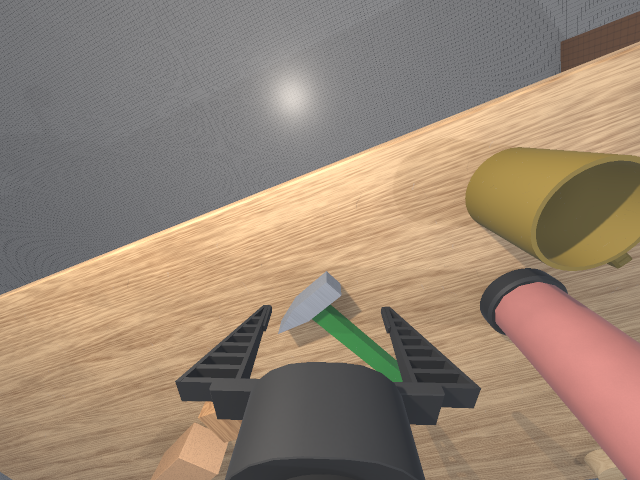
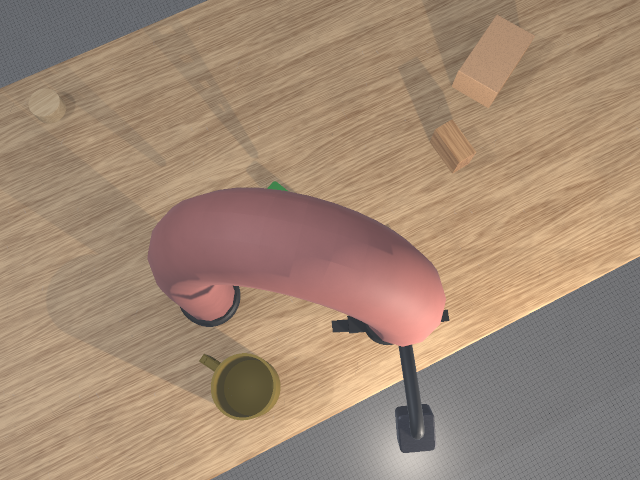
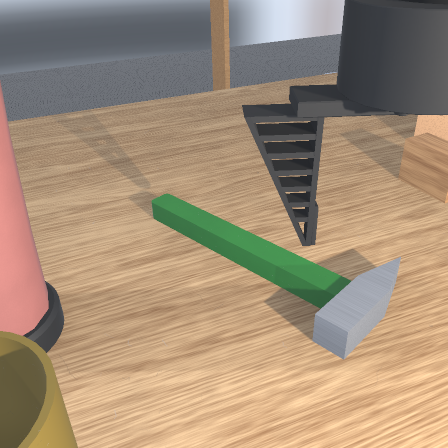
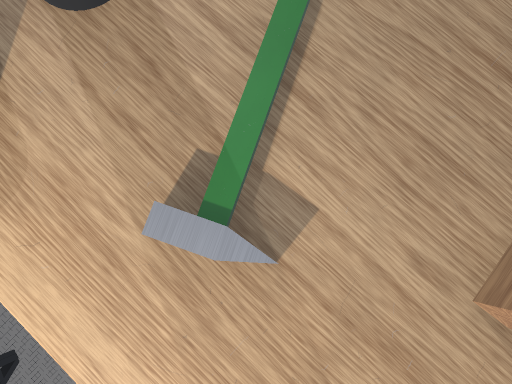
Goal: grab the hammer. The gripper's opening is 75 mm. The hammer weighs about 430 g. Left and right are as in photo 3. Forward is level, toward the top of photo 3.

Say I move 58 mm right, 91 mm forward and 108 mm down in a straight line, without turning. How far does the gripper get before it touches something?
About 143 mm
